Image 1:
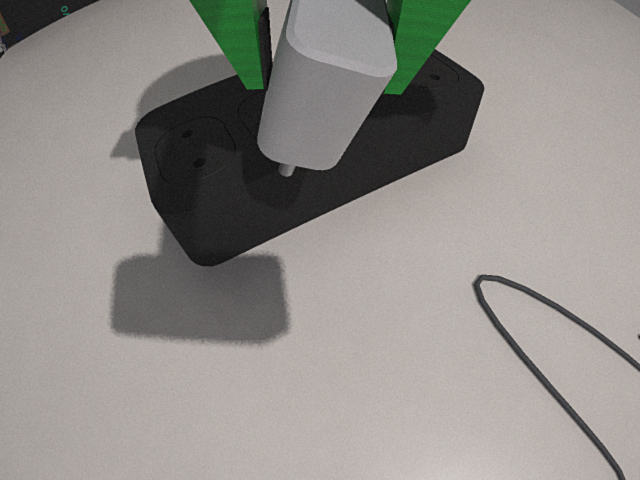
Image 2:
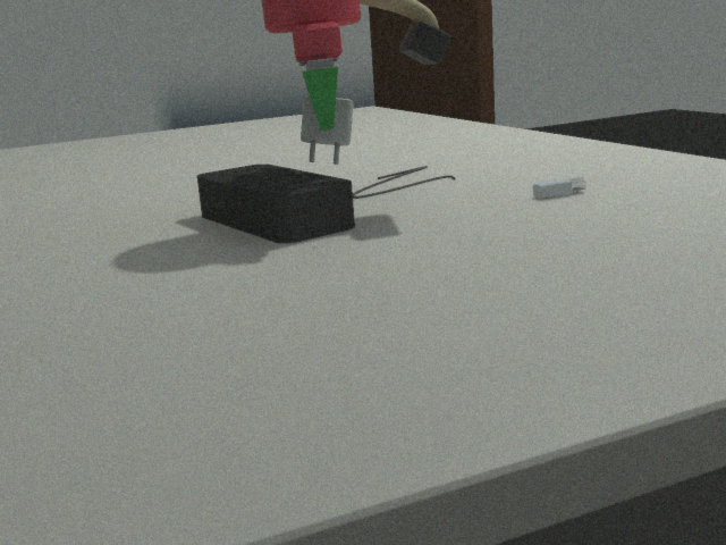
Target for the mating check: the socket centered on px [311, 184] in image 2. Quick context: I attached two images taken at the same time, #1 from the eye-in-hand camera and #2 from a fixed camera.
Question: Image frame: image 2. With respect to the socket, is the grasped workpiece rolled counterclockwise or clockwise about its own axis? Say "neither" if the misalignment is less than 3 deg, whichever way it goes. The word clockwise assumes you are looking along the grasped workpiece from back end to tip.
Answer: Clockwise
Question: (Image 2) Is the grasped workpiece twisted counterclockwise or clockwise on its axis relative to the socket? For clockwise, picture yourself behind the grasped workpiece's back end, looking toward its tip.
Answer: Clockwise
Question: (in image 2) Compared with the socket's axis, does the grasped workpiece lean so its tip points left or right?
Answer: Left
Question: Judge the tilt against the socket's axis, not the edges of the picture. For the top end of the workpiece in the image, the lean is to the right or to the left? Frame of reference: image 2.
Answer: right
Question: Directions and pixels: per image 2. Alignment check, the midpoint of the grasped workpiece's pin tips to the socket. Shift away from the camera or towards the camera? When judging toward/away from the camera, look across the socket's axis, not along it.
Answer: Towards
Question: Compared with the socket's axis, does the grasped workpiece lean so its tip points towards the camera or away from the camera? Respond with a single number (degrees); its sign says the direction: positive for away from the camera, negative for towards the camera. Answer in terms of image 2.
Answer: -20
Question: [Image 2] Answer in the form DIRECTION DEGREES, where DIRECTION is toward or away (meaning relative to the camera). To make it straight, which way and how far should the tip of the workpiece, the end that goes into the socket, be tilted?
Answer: away 20
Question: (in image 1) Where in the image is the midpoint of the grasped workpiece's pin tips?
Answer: (288, 145)
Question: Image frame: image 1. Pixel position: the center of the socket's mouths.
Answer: (192, 147)
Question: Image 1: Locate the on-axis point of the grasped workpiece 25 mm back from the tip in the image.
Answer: (310, 87)
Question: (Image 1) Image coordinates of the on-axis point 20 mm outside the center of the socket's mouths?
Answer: (175, 104)
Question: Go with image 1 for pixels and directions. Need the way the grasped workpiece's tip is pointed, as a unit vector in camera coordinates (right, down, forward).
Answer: [-0.28, 0.33, 0.90]
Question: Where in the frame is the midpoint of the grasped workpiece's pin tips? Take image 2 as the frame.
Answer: (323, 163)
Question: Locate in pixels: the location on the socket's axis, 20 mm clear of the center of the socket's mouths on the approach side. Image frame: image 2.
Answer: (308, 157)
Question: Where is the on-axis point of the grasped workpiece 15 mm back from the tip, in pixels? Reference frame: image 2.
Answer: (325, 144)
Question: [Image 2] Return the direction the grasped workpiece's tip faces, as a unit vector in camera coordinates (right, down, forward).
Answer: [-0.07, 1.00, -0.07]
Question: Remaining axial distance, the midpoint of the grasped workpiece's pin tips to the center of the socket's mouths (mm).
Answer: 9.1 mm
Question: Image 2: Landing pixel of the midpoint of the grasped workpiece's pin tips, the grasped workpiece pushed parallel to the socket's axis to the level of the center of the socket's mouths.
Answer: (324, 174)
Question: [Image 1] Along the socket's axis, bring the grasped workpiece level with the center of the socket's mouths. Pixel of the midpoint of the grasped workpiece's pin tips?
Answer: (291, 165)
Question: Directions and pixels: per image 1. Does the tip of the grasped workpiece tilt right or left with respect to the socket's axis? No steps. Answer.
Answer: Left
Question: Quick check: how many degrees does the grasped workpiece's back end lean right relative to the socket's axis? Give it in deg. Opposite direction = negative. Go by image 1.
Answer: +15
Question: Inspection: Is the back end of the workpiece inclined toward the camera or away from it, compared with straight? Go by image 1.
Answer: The back end is inclined 17° toward the camera.
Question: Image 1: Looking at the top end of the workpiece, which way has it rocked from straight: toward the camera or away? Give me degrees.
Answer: Toward the camera, 17°
